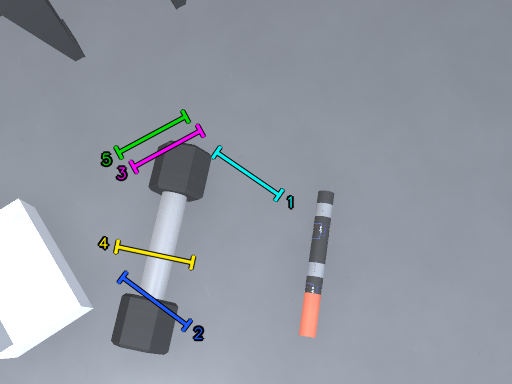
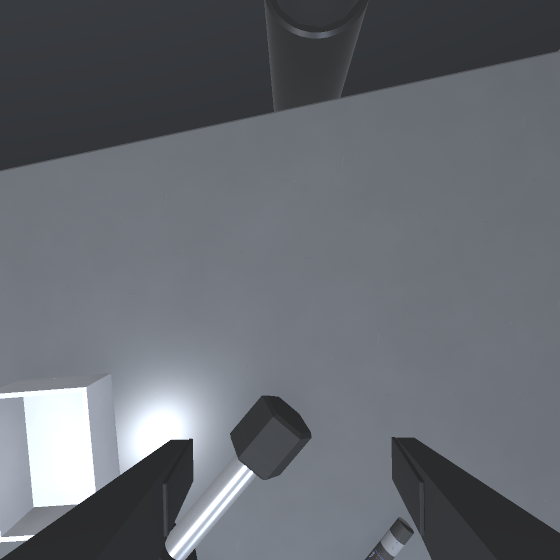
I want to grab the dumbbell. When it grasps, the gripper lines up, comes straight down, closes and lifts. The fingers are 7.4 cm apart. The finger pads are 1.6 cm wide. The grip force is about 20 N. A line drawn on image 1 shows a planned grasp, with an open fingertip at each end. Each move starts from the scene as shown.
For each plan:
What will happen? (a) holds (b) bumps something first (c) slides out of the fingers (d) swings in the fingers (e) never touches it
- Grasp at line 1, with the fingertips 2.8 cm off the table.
b
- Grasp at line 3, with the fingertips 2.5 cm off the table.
c
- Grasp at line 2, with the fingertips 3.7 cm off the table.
c
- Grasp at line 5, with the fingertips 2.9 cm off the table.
e
